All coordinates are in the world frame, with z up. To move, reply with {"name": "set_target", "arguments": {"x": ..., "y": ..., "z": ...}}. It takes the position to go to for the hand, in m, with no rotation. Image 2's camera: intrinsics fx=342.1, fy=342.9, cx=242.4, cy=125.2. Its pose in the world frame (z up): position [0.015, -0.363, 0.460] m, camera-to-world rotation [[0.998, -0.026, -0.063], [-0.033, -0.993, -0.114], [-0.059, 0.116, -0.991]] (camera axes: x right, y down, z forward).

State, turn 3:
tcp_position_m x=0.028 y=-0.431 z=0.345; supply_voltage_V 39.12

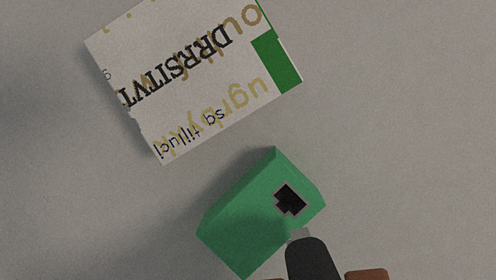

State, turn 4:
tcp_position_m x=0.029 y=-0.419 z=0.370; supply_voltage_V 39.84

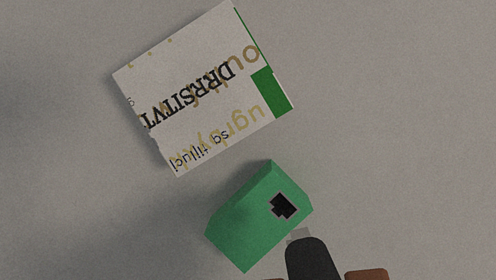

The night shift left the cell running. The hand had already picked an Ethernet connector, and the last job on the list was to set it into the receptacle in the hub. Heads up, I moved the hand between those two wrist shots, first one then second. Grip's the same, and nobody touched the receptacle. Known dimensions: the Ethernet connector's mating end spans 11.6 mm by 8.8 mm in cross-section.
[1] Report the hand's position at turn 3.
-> x=0.028 y=-0.431 z=0.345

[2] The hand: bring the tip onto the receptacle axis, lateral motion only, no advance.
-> {"name": "set_target", "arguments": {"x": 0.024, "y": -0.419, "z": 0.370}}
